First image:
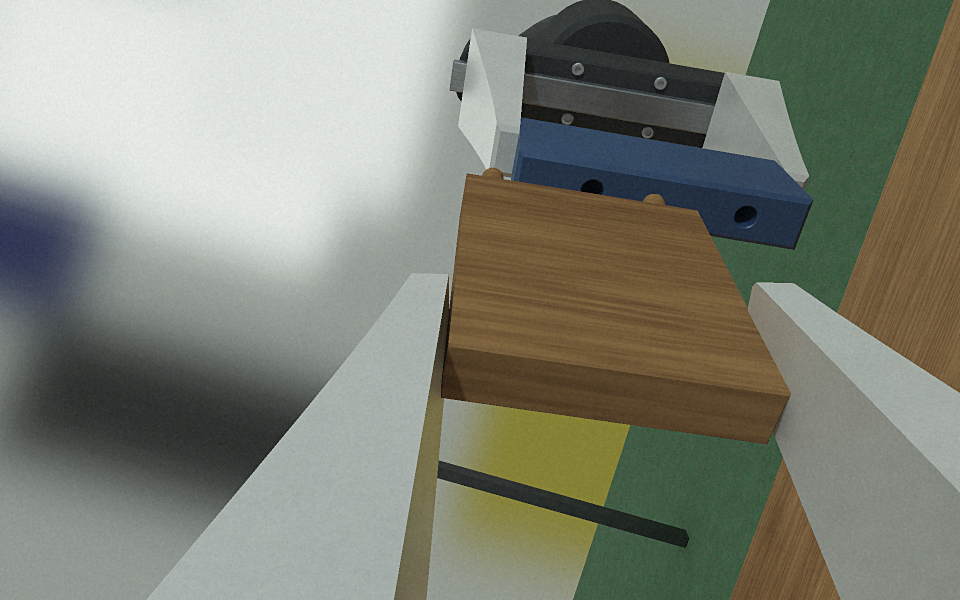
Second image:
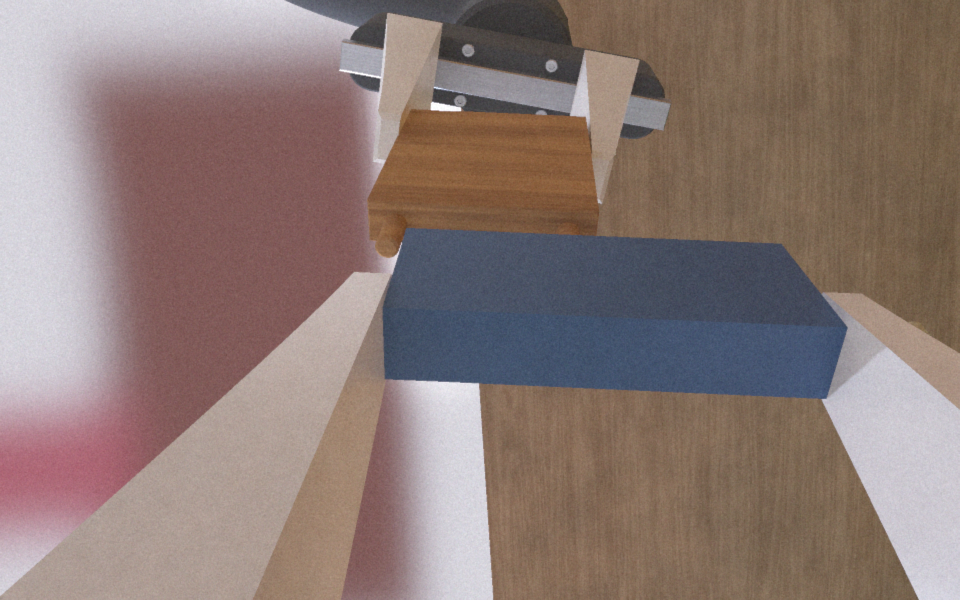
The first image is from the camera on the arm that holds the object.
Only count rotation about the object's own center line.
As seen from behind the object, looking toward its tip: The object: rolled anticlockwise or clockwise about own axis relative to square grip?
Clockwise

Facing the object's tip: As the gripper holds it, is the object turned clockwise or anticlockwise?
Anticlockwise

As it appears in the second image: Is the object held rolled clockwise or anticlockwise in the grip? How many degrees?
Anticlockwise, 8°
